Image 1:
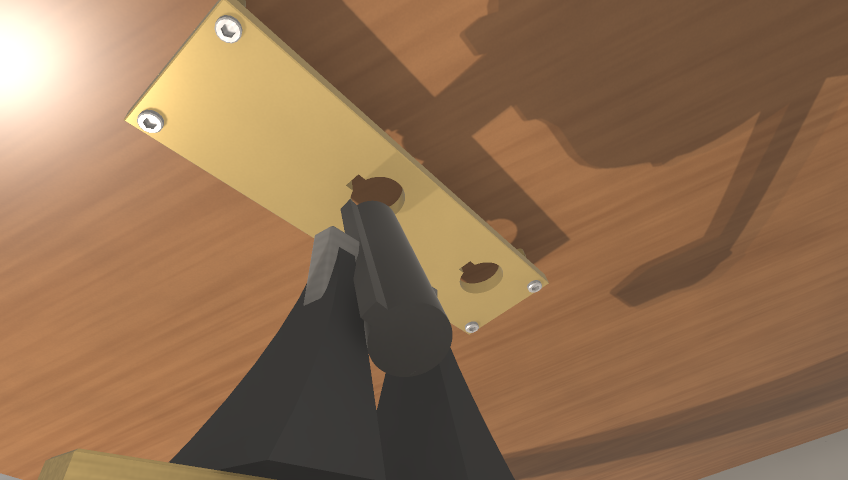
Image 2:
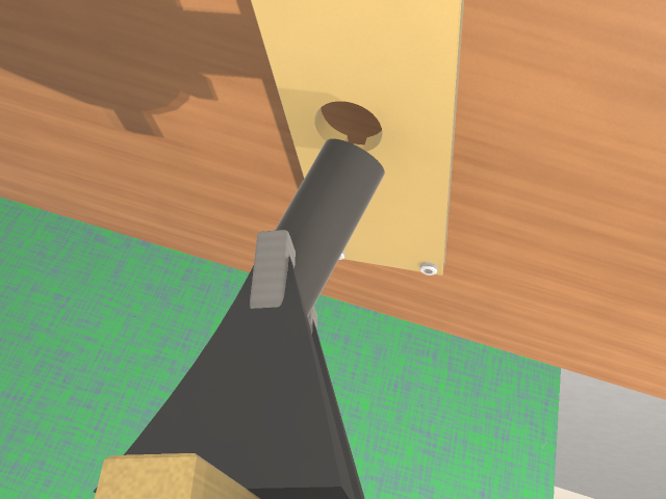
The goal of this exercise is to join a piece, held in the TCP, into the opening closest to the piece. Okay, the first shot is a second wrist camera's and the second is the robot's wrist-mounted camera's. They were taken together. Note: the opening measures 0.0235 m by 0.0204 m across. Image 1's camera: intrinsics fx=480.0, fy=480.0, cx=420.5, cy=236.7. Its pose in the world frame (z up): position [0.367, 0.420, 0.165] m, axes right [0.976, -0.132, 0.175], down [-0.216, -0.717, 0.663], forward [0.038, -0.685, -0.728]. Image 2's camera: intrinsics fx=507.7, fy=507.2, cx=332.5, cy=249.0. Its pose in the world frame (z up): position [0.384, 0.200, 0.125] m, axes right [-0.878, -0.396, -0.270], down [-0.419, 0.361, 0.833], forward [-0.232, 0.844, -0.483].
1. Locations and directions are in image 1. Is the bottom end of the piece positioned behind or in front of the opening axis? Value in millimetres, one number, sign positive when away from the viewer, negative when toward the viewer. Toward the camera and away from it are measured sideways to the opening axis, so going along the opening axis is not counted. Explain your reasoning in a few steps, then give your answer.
Image 1: tip at (371, 225), opening at (377, 199)
Image 2: tip at (354, 159), opening at (348, 128)
Let g be the gap along the axis, d the offset away from image 1's camera, and s the offset to the right in image 1
s ≈ -4.0 mm
In image 1 it looks 8.8 mm out along the axis: 0.61 g + 0.79 d + 0.01 s = 8.8
In image 2 it looks 7.3 mm out along the axis: 0.74 g - 0.64 d - 0.19 s = 7.3
Solving: g = 11.1 mm, d = 2.6 mm
Answer: 2.6

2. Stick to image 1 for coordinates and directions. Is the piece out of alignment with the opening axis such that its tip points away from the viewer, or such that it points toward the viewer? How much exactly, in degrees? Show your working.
Tip at (371, 225)
50 mm back along its center line: (393, 289)
If it were straight, that would be at (389, 340)
The difference has a component of 40.0 px toward the viewer
At about 2.3 px/mm, that's 40.0 / 2.3 = 17.4 mm
Its back end leans asin(17.4 / 50) = 20° that way, so its tip points away from the viewer
Answer: 20° away

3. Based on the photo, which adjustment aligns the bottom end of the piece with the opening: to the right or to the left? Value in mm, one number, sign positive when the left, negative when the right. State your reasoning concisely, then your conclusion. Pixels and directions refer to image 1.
Tip at (371, 225), opening at (377, 199)
Gap along the axis ≈ 11.1 mm
Pushed straight in, it lands at (368, 206)
Its miss has a component of 10.7 px to the left
Scale that way ≈ 2.69 px/mm
Offset = 10.7 / 2.69 = 4.0 mm
Answer: -4.0

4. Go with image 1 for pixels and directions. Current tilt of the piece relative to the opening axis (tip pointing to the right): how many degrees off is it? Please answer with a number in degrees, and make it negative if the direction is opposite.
-4
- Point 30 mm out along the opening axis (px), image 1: (388, 255)
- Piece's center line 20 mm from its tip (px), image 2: (320, 220)
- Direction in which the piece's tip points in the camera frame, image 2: [0.47, -0.86, 0.18]
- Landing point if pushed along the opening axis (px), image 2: (364, 130)

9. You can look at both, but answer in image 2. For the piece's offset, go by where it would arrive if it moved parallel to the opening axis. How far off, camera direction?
1.4 mm too close to the camera.

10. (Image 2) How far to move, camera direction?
1.4 mm away from the camera.
